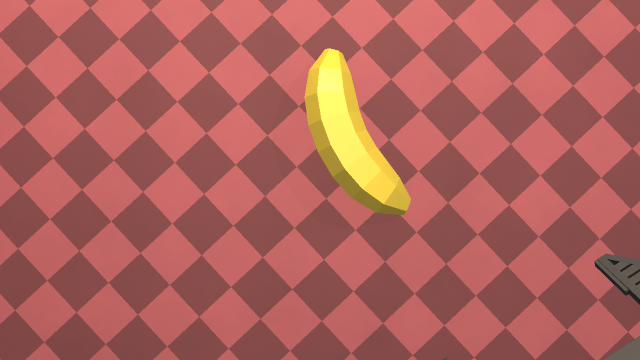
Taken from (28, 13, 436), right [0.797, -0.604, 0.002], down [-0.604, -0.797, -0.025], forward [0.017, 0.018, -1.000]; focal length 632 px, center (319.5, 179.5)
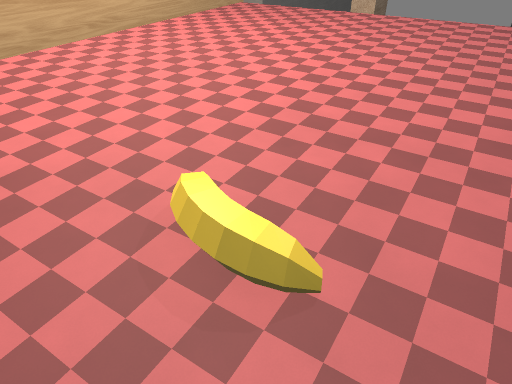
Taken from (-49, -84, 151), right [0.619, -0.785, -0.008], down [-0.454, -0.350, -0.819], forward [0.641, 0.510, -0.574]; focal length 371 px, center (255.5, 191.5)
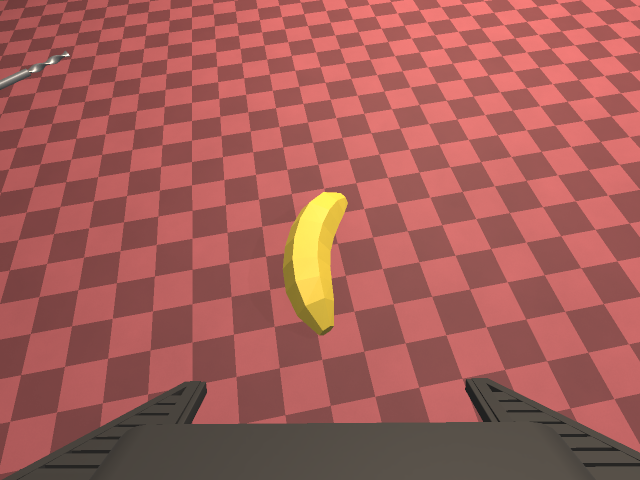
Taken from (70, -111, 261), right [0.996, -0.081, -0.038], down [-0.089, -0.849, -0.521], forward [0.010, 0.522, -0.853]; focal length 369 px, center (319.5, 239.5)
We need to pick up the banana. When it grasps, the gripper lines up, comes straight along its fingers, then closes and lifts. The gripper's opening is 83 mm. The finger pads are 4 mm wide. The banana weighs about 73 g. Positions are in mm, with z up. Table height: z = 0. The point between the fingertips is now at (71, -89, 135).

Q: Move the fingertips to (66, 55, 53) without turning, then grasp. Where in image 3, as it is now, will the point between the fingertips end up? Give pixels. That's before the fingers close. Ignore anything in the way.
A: (306, 194)

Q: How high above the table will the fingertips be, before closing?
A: 53 mm

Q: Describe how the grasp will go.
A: The fingers miss it, and close on air.

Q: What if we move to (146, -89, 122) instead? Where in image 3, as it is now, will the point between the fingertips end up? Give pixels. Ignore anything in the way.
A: (544, 372)

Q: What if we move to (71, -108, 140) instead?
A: (341, 455)
